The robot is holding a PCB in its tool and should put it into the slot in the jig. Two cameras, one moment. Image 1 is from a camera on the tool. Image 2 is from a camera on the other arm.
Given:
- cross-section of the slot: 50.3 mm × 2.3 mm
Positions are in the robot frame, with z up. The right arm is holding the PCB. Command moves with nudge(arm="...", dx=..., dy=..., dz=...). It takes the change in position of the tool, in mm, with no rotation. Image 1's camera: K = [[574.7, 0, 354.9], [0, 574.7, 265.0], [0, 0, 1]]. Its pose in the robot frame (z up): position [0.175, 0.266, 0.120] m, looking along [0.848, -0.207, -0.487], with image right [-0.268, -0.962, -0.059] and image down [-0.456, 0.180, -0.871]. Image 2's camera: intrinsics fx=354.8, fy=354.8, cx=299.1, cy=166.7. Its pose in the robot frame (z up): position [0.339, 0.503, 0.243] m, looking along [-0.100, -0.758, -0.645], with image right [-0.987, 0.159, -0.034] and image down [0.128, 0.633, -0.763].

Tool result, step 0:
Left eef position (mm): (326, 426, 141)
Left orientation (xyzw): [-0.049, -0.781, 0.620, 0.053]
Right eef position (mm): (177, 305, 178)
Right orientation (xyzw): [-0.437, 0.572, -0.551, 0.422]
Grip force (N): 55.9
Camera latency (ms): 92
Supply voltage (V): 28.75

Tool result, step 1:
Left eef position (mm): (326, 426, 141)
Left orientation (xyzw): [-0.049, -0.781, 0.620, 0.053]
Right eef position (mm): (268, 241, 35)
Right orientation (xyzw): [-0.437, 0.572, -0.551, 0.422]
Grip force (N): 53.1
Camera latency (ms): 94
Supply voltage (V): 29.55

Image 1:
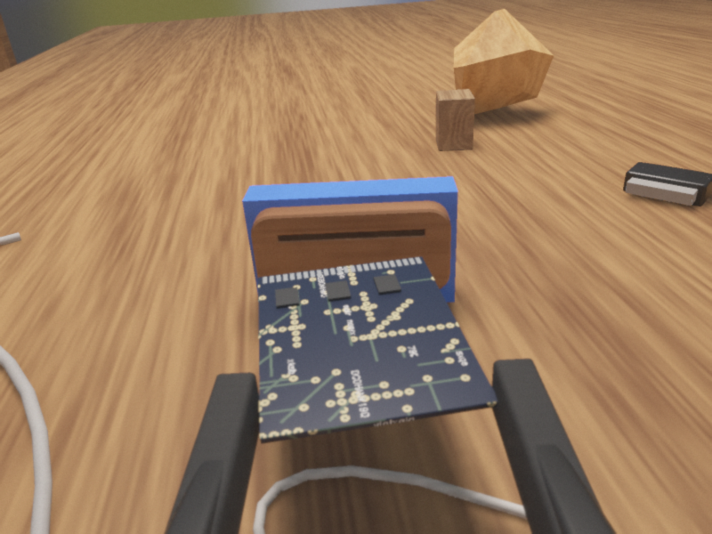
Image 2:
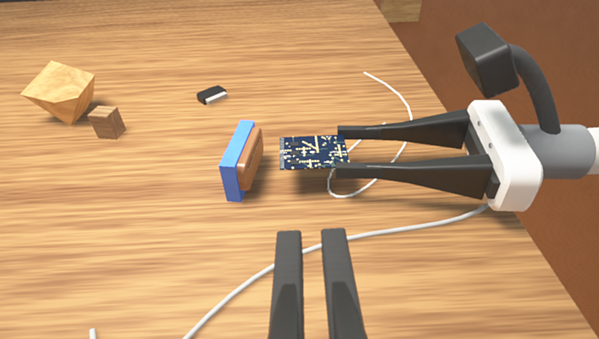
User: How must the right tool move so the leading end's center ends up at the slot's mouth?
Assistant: nudge(arm="right", dx=24, dy=-9, dz=-2)

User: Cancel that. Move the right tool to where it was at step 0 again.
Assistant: nudge(arm="right", dx=-91, dy=64, dz=143)
